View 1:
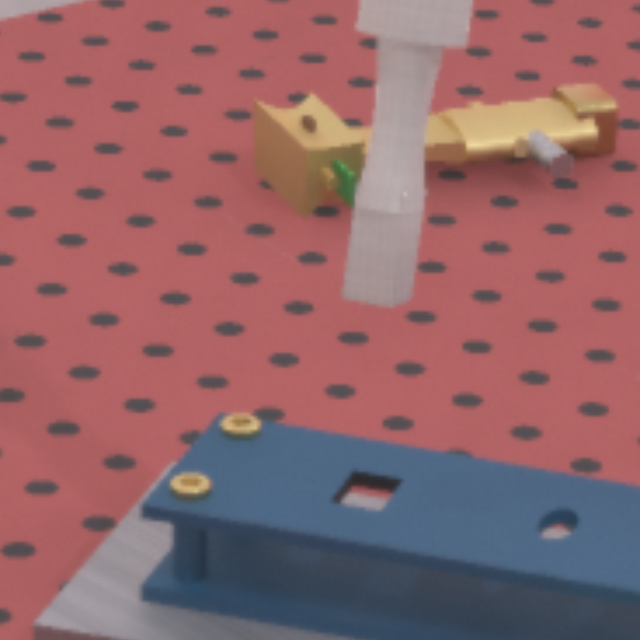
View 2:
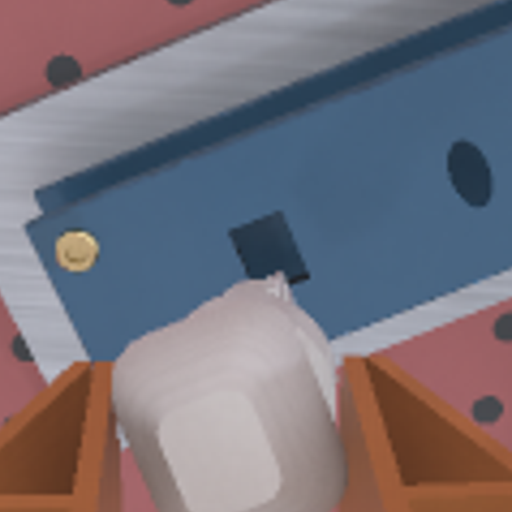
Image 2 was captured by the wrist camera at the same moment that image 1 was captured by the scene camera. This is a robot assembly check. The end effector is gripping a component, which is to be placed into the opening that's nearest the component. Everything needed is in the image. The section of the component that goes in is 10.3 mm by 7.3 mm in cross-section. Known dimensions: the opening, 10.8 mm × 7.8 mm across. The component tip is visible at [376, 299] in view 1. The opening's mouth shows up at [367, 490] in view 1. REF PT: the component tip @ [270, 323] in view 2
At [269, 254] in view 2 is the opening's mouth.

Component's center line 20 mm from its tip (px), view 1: [394, 163]
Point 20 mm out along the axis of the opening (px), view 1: [370, 367]
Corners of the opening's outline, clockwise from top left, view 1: [353, 470], [403, 479], [380, 510], [329, 501]
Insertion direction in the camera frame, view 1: [-0.11, 0.88, 0.46]
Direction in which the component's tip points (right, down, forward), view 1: [-0.16, 0.97, 0.18]
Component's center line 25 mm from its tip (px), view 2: [257, 356]
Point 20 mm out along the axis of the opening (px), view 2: [278, 313]
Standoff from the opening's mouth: 29.4 mm
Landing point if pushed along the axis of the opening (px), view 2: [258, 235]
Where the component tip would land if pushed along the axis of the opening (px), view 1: [371, 480]
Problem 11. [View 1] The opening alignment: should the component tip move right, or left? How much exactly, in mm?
0.7 mm left
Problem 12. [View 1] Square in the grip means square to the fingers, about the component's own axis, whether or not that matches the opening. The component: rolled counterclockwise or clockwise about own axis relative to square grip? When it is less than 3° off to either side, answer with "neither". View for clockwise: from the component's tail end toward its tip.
Counterclockwise
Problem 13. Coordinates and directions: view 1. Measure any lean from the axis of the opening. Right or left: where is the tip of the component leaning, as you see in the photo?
left
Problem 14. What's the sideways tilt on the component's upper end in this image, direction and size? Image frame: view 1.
Right, 6.0°
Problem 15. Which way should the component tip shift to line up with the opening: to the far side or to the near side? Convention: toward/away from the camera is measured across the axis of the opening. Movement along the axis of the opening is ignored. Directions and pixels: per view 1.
Near side
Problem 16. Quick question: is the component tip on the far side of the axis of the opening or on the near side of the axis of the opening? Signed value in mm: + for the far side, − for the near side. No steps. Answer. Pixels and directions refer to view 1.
3.2
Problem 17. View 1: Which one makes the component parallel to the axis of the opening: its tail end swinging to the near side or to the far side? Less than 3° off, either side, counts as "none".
Near side
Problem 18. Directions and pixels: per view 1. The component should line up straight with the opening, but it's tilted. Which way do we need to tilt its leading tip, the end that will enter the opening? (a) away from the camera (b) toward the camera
a
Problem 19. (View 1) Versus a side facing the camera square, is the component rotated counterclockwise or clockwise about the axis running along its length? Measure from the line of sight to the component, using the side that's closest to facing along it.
Clockwise
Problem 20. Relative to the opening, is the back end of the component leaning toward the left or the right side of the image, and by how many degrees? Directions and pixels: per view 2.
Toward the left side, 3.6 degrees
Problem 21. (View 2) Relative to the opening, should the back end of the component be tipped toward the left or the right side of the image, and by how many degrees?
Toward the right side, 3.6 degrees
